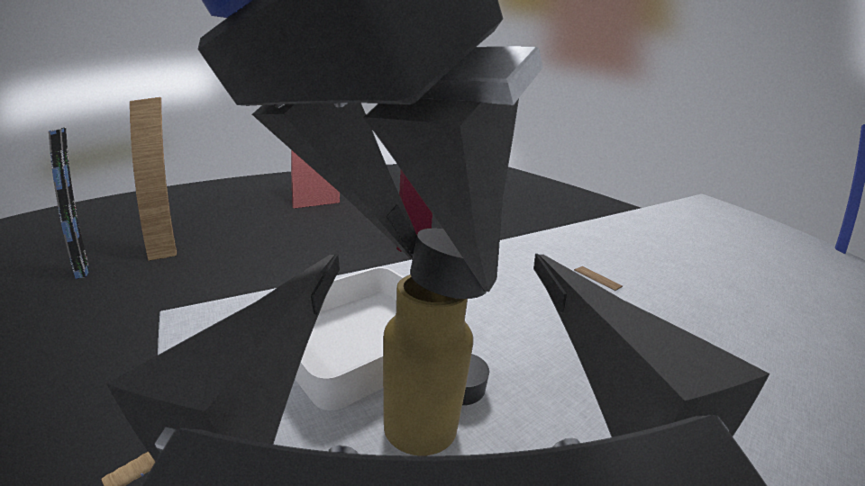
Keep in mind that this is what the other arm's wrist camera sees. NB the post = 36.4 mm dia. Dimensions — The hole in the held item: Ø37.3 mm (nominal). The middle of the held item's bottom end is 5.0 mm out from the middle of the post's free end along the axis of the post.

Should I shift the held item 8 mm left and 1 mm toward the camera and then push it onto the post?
Not yet. Swing the held item's top 7.7° left and 3.4° toward the camera, pivoting on its bottom. Then make that move, and push it straight on.
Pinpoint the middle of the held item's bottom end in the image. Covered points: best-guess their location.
(449, 279)
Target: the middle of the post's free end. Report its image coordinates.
(432, 287)
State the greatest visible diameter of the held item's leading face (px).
80 px
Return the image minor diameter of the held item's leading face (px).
32 px
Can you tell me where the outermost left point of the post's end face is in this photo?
(398, 283)
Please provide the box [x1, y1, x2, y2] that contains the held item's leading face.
[409, 262, 487, 299]
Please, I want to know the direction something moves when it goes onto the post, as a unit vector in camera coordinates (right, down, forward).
[-0.08, 0.93, 0.36]
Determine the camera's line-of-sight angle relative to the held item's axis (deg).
66.7°
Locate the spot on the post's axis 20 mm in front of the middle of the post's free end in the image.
(436, 250)
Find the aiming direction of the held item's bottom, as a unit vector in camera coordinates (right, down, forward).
[-0.21, 0.93, 0.31]
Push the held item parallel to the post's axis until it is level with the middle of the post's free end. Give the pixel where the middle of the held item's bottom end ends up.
(448, 288)
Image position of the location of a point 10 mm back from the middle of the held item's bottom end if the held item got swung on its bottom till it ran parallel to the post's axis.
(451, 261)
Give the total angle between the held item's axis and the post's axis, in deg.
8.5°
